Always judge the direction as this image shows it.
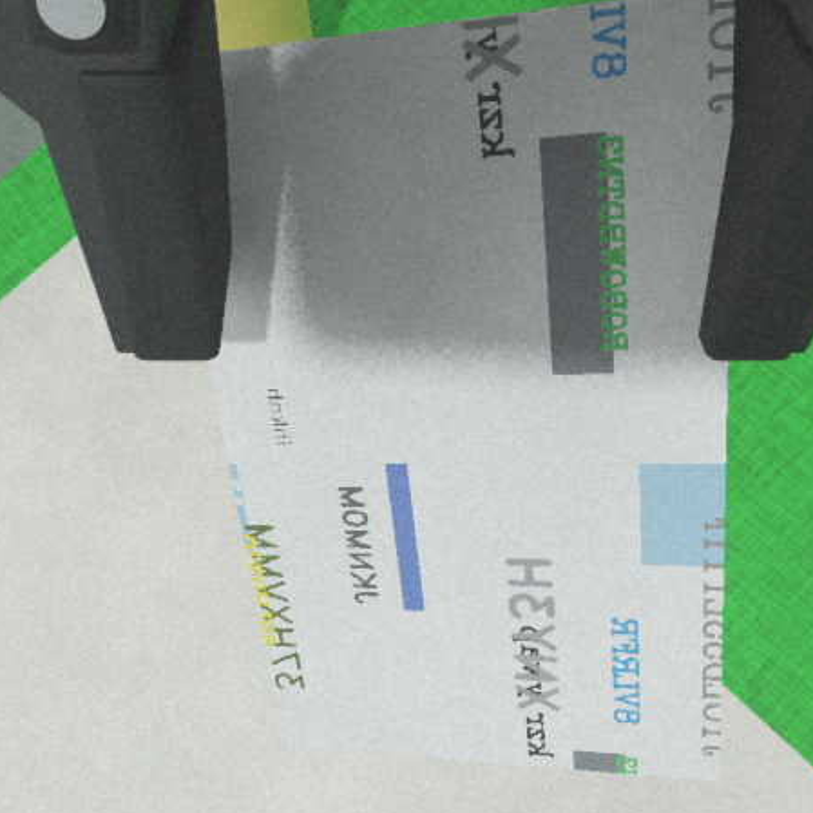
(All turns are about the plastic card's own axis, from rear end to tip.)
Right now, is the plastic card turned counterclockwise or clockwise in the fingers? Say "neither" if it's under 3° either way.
clockwise
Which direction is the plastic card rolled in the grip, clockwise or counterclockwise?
clockwise
